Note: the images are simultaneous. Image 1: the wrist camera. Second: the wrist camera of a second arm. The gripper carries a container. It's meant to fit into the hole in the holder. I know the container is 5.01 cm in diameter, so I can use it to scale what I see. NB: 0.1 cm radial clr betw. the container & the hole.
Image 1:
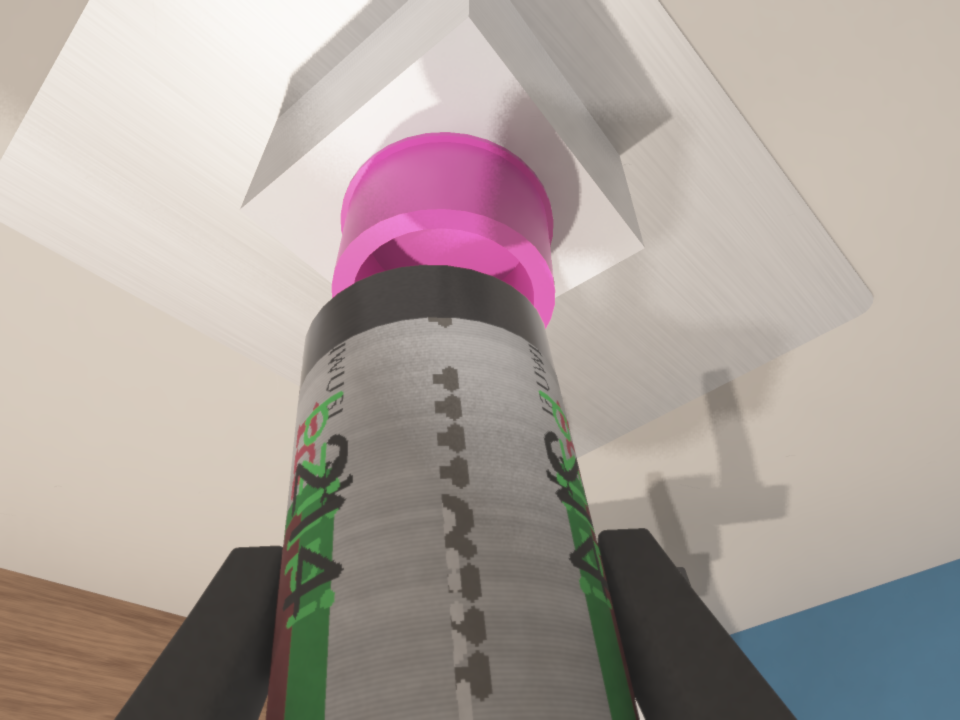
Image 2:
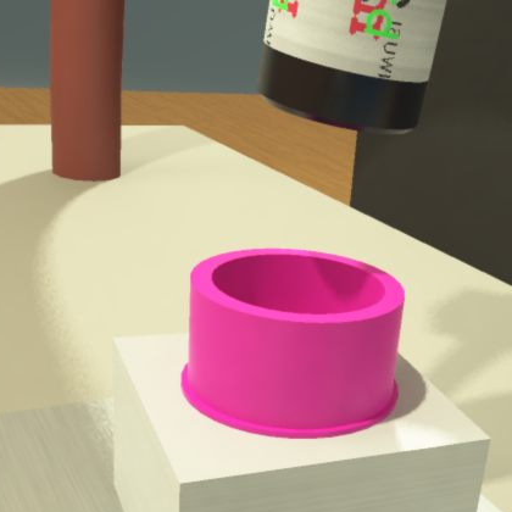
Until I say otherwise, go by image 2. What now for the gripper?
Tilt the container's tail end 6 degrees to the left, pivoting on its leading end. Shift the container 7.0 mm to the left and 27.7 mm nearer to the camera. Then slide it straight in.
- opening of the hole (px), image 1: (443,302)
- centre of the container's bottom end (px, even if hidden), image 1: (427,352)
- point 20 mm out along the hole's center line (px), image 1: (441,353)
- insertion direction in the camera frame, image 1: [0.00, -0.74, 0.68]
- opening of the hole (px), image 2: (299,281)
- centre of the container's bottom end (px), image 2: (337,111)
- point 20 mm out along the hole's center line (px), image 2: (304,217)
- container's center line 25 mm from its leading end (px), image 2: (353,27)
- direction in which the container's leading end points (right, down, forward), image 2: [-0.23, 0.88, 0.42]
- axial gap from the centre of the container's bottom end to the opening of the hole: 46.5 mm
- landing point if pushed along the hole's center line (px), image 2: (324,255)
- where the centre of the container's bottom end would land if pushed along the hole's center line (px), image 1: (436,220)
